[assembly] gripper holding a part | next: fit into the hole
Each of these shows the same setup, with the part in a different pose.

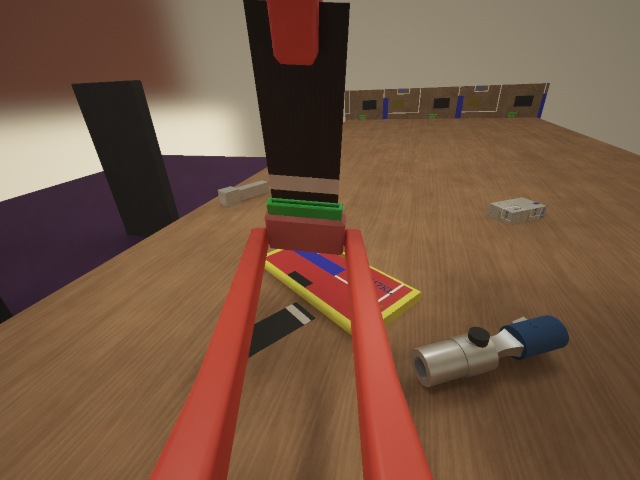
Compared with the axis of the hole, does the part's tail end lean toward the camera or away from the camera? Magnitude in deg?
0 degrees
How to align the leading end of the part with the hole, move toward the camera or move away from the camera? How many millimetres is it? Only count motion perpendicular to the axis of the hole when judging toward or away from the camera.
0 mm
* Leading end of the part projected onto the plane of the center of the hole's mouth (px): (304, 203)

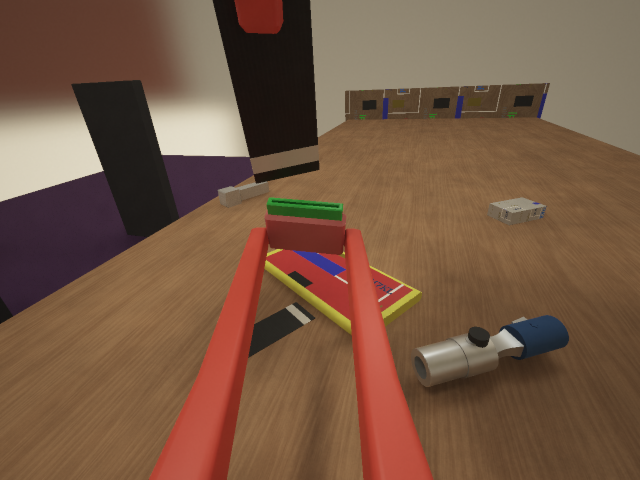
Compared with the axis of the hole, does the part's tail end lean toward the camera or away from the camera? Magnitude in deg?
Away, 2 degrees
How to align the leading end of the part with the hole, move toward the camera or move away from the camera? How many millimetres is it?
Toward, 8 mm
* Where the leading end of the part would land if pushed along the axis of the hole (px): (289, 189)

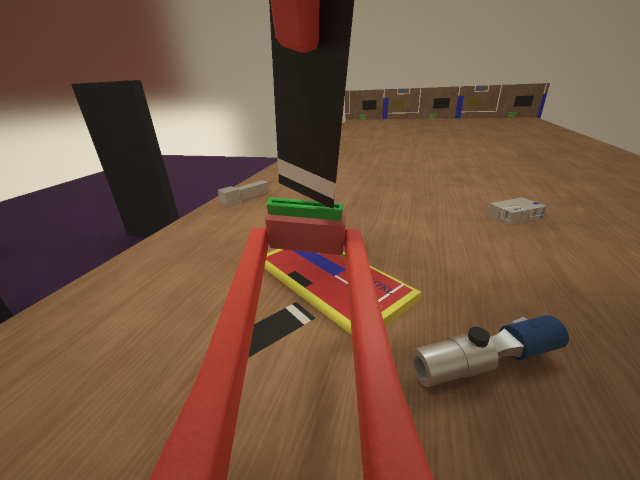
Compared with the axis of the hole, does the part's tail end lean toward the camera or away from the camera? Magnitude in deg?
Away, 3 degrees
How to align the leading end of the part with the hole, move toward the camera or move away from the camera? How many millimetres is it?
0 mm
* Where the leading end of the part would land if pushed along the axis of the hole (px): (305, 203)
